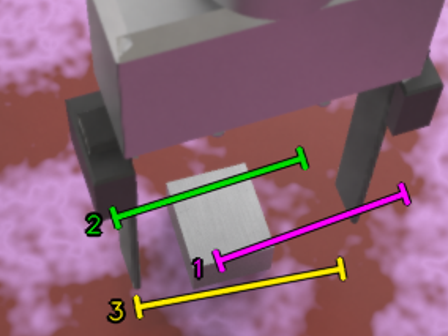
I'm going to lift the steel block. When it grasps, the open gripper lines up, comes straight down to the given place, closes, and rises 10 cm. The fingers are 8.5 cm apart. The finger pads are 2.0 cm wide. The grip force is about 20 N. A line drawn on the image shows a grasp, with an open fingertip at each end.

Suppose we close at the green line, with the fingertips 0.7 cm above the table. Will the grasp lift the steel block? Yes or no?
Yes
